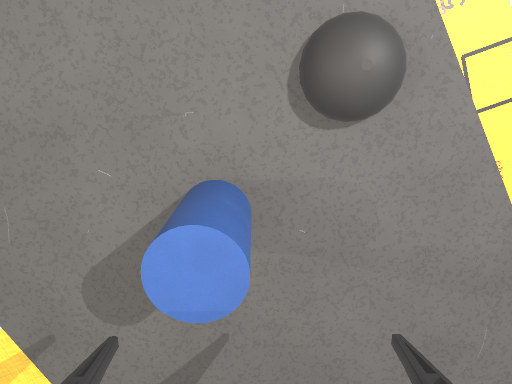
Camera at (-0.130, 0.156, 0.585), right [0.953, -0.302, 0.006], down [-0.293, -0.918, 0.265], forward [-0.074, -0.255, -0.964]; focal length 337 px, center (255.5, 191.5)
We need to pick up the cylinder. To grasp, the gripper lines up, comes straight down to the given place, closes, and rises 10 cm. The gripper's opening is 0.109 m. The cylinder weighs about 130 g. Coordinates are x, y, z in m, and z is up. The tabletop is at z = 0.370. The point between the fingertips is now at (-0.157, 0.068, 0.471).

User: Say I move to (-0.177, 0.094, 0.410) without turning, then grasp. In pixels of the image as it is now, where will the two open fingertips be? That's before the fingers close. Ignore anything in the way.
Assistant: (109, 235) and (304, 234)

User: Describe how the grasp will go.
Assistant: It's held firmly, and lifts cleanly.
